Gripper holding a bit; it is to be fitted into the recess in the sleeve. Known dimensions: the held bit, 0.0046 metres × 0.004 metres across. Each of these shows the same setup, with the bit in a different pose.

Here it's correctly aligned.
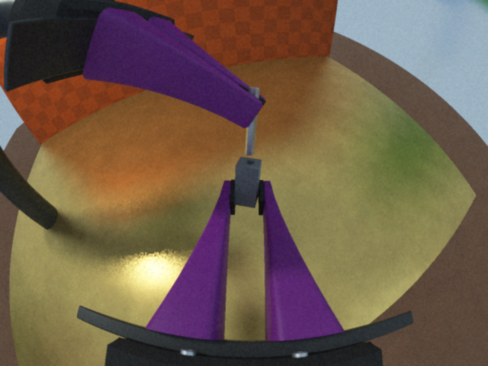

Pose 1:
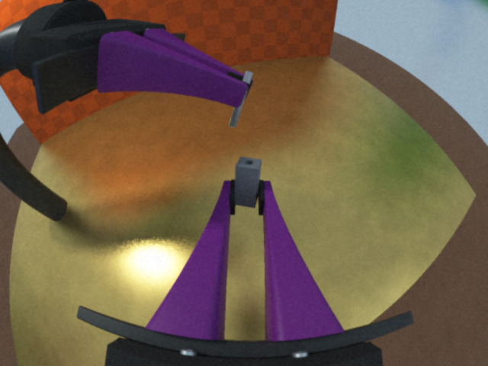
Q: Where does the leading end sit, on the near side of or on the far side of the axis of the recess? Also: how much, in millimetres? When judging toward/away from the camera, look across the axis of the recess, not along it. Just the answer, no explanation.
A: 19 mm to the far side

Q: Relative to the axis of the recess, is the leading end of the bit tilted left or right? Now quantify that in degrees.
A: 14° left
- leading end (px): (232, 126)
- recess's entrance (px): (249, 162)
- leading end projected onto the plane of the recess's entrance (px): (231, 146)

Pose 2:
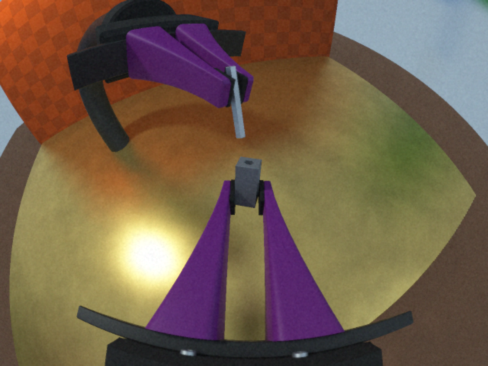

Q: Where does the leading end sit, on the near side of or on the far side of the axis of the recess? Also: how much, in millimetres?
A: 3 mm to the near side

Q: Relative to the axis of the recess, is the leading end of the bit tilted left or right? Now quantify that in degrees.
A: 10° right
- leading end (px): (240, 137)
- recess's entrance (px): (249, 162)
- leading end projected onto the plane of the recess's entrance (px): (239, 163)

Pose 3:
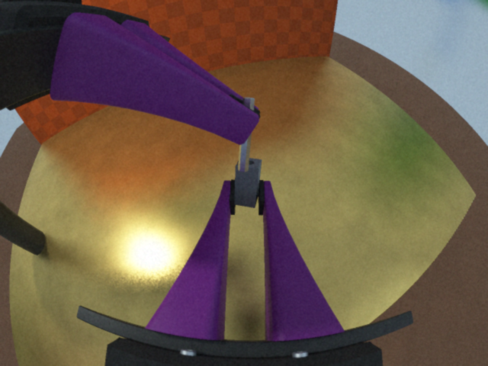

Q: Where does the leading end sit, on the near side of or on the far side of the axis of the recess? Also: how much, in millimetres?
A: 11 mm to the near side

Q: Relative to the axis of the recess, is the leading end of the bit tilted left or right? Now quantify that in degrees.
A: 1° left
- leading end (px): (243, 170)
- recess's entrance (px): (249, 162)
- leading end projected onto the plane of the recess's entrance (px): (242, 172)

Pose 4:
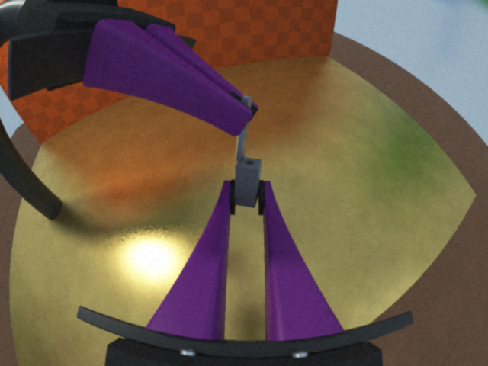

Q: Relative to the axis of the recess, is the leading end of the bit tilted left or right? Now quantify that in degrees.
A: 4° left
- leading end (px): (239, 159)
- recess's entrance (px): (249, 162)
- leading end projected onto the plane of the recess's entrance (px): (239, 161)

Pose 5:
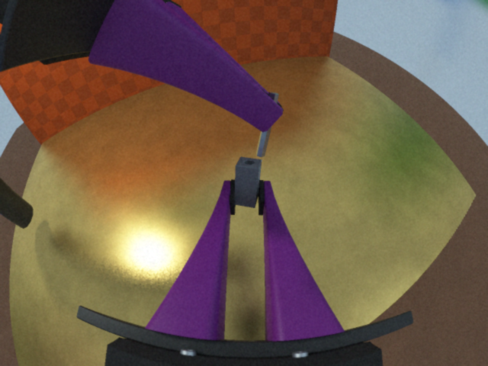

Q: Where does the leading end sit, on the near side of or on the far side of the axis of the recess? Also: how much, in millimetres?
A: 3 mm to the far side

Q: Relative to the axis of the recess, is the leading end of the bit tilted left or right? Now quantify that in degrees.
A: 7° left
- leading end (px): (260, 155)
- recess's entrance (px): (249, 162)
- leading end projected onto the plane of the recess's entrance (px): (259, 160)

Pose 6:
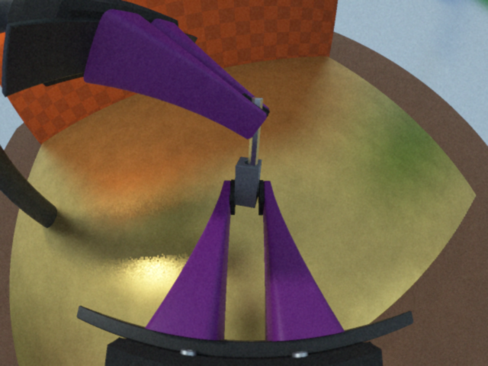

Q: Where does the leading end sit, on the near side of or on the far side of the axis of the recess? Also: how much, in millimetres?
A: 2 mm to the near side

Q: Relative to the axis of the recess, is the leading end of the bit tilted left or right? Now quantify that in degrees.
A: 0°
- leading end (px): (252, 163)
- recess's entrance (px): (249, 162)
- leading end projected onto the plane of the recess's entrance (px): (252, 164)

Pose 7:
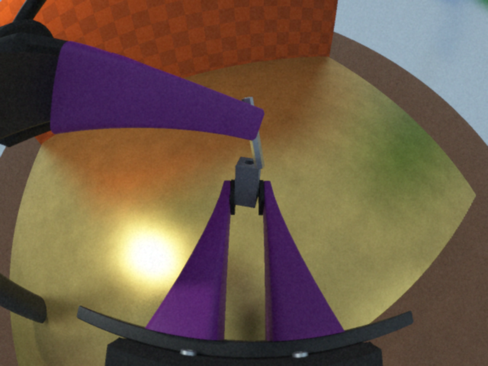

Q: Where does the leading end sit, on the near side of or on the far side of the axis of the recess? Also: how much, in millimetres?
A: 7 mm to the near side

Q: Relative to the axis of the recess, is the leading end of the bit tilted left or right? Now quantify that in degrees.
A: 14° right
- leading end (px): (259, 167)
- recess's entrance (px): (249, 162)
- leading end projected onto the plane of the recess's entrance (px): (259, 170)
